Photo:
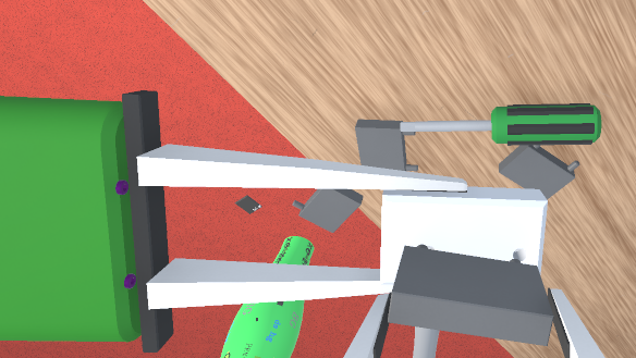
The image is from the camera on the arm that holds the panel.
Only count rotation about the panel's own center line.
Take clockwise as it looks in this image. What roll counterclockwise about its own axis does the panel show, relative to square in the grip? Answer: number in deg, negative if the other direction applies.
-11
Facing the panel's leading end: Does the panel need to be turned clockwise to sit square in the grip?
Yes
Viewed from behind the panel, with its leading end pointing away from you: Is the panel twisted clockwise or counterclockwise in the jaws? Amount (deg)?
Clockwise, 11°
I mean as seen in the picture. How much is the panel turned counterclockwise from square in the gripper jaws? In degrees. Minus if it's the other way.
-11
